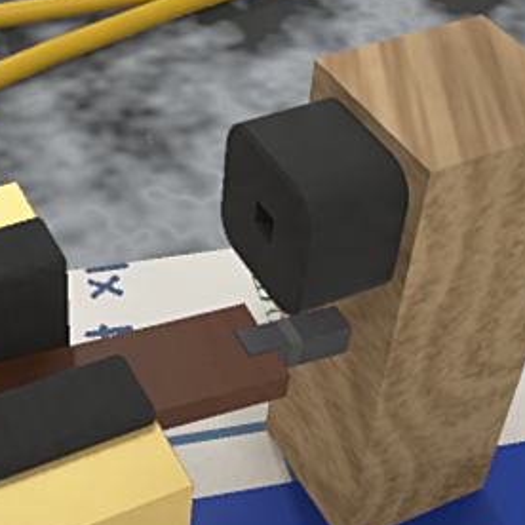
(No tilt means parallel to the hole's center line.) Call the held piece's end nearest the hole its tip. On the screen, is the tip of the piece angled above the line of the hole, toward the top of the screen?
No
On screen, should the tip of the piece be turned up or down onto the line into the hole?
up
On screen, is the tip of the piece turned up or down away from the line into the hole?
down
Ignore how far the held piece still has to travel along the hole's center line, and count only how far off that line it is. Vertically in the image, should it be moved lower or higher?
Higher
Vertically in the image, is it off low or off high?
Low
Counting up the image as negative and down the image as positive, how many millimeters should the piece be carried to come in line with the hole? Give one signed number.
-14.5 mm
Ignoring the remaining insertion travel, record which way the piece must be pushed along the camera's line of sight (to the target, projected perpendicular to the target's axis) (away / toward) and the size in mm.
Away, 10.9 mm
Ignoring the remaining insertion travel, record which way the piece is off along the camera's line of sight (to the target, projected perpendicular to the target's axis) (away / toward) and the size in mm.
Toward, 10.9 mm
